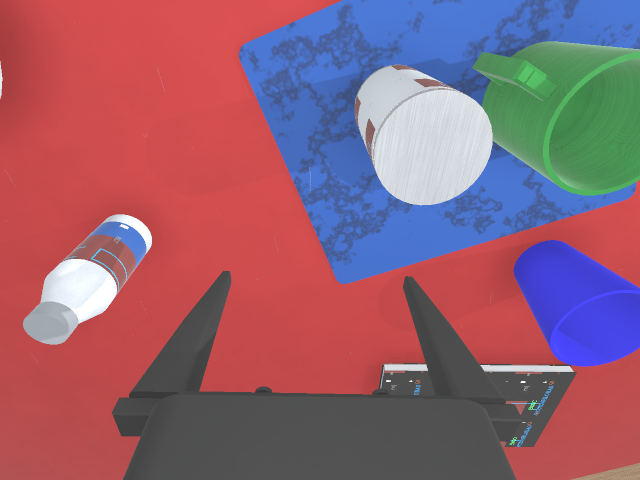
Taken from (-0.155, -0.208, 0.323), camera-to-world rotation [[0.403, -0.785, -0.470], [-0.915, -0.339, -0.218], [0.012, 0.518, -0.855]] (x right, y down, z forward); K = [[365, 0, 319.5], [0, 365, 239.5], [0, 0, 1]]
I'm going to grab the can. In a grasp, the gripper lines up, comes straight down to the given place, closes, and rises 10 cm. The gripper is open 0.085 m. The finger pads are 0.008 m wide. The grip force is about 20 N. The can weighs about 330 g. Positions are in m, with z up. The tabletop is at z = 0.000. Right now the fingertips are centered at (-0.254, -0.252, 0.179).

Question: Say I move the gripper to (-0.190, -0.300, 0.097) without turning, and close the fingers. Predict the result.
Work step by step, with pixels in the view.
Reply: Open fingertips: (360, 144) and (494, 150)
Their height above the table: 0.097 m
Way in: clear.
The fingers overlap it by 0.025 m from their tips.
Width at the pads: 0.066 m
Once gripped, the pads press on it about 5° from head-on.
Weight: about 330 g
Center of mass: (408, 125), 0.005 m horizontally from the middle of where it's gripped
The pads can hold that.
Answer: It's held firmly, and lifts cleanly.
